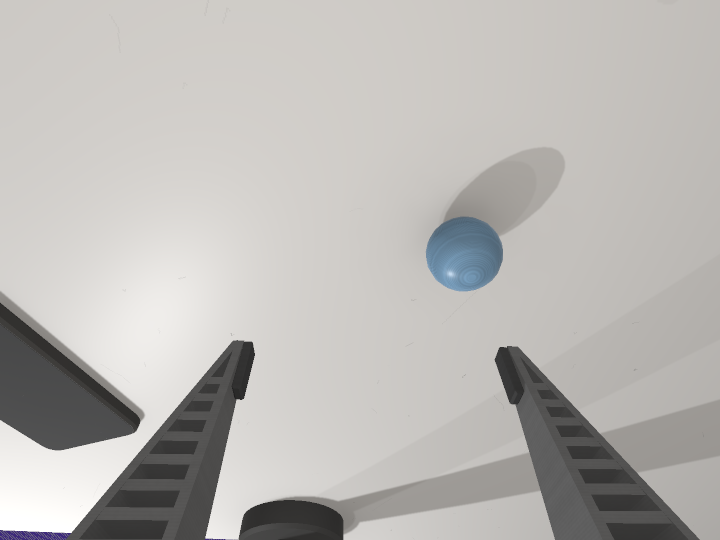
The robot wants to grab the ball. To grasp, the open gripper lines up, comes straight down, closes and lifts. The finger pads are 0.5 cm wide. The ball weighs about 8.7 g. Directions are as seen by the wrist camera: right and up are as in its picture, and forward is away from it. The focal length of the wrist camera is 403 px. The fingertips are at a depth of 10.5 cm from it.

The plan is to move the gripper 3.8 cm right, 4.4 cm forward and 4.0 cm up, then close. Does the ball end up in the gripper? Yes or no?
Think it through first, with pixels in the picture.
Open fingertips: (390, 214) and (559, 220)
Their height above the table: 2.0 cm
Way in: clear.
Between the pads: nothing. They close 0.3 cm to the side of it.
Answer: No

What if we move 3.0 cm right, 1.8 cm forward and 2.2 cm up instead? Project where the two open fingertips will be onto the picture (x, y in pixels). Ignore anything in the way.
(369, 263) and (573, 269)

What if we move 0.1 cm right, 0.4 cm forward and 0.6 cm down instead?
(260, 367) and (494, 372)
